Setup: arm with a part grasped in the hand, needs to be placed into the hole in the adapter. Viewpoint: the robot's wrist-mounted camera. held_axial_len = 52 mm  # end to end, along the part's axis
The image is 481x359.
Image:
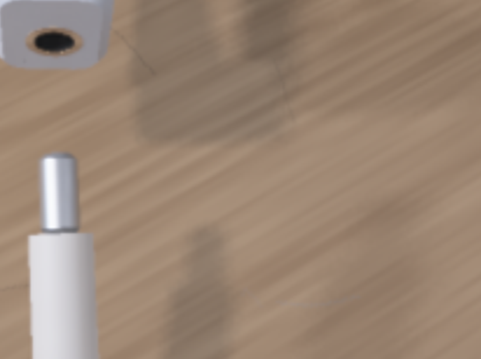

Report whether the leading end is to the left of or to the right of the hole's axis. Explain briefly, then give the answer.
Leading end at [57, 154], hole at [54, 42]
Gap along the axis ≈ 16.9 mm
Pushed straight in, it lands at [59, 47]
Its miss has a component of 5.9 px to the right
Scale that way ≈ 6.91 px/mm
Offset = 5.9 / 6.91 = 0.9 mm
Answer: right
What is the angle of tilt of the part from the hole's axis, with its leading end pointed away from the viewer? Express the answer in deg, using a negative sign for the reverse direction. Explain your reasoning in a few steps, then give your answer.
If it were straight, the part would be seen about 68° from end-on
It's seen about 83° from end-on
Its back end leans 83 - 68 = 15° away from the viewer, so its leading end points toward the viewer
Answer: -15
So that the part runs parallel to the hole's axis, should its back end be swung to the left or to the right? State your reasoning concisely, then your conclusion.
Leading end at [57, 154]
20 mm back along its center line: [63, 302]
If it were straight, that would be at [54, 298]
The difference has a component of 9.3 px to the right
At about 7.63 px/mm, that's 9.3 / 7.63 = 1.2 mm
Its back end leans asin(1.2 / 20) = 3° that way, so its leading end points to the left
Answer: left
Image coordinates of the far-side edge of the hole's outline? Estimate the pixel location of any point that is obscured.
[54, 52]
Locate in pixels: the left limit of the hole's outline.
[33, 41]
